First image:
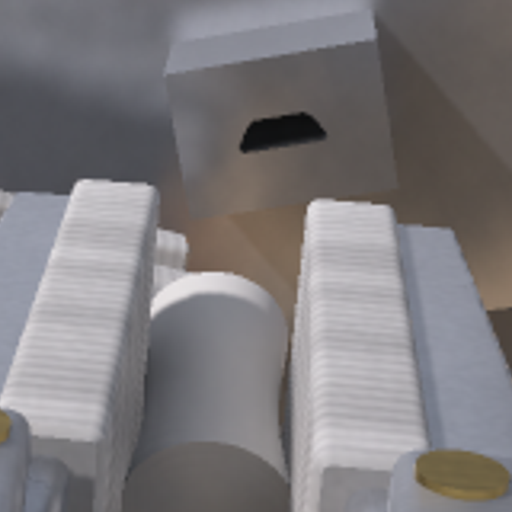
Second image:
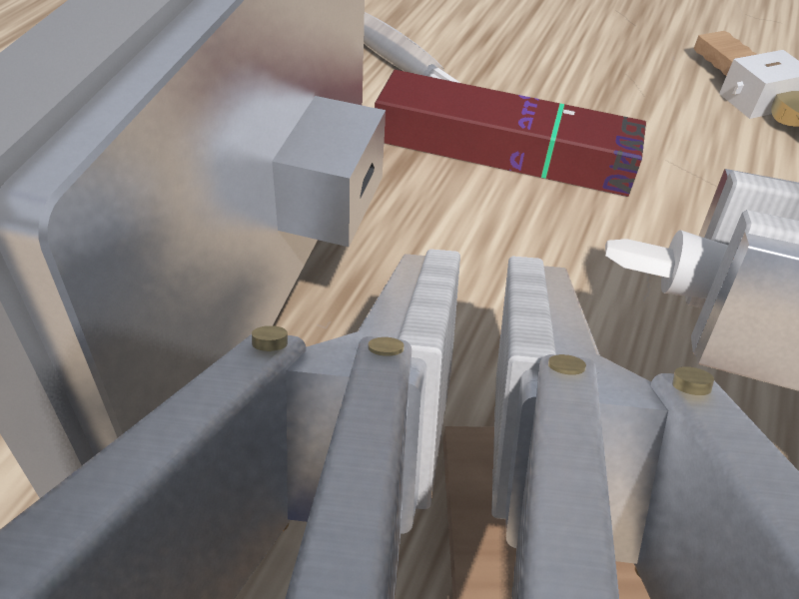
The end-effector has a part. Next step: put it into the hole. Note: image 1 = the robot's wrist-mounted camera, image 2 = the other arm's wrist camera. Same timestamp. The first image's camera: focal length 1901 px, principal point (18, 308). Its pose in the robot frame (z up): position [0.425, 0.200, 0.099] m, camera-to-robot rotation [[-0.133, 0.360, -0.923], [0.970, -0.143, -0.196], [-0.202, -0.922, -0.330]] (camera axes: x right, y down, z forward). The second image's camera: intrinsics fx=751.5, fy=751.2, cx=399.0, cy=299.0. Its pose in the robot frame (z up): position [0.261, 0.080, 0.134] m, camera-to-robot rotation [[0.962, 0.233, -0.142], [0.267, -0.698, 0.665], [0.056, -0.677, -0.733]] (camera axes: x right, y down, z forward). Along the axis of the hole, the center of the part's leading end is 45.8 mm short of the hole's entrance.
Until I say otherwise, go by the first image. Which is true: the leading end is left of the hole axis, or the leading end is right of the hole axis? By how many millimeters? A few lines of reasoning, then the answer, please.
Leading end at (215, 285), hole at (281, 131)
Gap along the axis ≈ 45.8 mm
Pushed straight in, it lands at (231, 134)
Its miss has a component of 49.5 px left
Scale that way ≈ 9.53 px/mm
Offset = 49.5 / 9.53 = 5.2 mm
Answer: Left, 5.2 mm
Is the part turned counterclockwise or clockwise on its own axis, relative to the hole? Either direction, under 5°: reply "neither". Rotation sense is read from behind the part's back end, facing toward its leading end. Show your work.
Across its leading end, its midline runs from (189, 283) to (241, 287)
Matched to the hole, that would run from (189, 289) to (241, 281)
So it's rolled about 14° clockwise
Answer: Clockwise
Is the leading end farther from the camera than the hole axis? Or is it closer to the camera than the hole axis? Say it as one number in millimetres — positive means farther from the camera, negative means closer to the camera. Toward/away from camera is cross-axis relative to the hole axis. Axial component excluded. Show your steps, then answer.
The first image: leading end at (215, 285), hole at (281, 131)
The second image: leading end at (606, 246), hole at (367, 177)
Let g be the gap along the axis, d the offset away from the first image's camera, and s the offset to the right in the first image
s ≈ -5.2 mm
In the first image it looks 12.8 mm out along the axis: 0.27 g + 0.96 d + 0.05 s = 12.8
In the second image it looks 43.8 mm out along the axis: 0.98 g + 0.1 d + 0.19 s = 43.8
Solving: g = 45.6 mm, d = 0.8 mm
Answer: 0.8
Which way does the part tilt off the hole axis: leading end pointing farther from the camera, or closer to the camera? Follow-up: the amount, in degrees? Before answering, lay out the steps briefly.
If it were straight, the part would be seen about 21° from end-on
It's seen about 21° from end-on
Its back end leans 21 - 21 = 0°
Answer: 0°
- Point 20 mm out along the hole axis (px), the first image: (280, 189)
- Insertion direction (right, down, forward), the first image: [0.13, -0.36, 0.92]
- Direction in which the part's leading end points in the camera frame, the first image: [0.11, -0.38, 0.92]
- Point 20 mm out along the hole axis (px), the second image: (469, 200)
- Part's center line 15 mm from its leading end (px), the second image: (692, 266)
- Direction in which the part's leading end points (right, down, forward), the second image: [-0.97, -0.23, 0.11]
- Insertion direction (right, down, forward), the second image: [-0.96, -0.23, 0.14]
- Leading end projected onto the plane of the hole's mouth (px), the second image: (359, 191)
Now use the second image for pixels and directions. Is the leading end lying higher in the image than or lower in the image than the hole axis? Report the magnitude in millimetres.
Lower, 2.9 mm
